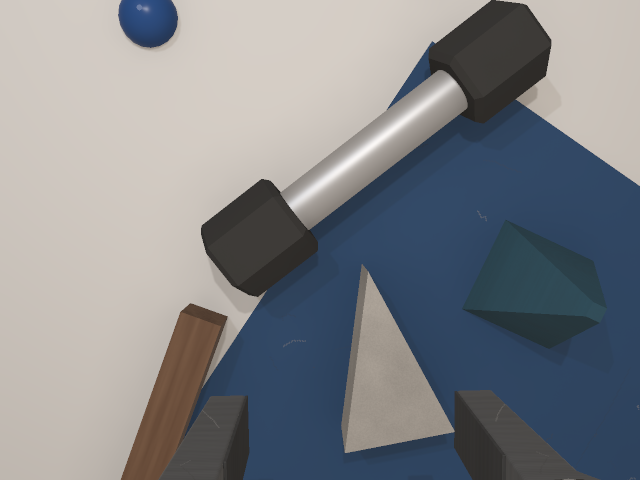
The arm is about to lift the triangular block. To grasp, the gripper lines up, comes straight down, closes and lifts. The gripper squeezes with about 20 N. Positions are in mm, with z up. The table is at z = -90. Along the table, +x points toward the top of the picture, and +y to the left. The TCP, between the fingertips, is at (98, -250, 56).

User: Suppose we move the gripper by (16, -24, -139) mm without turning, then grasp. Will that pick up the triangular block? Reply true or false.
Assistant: true
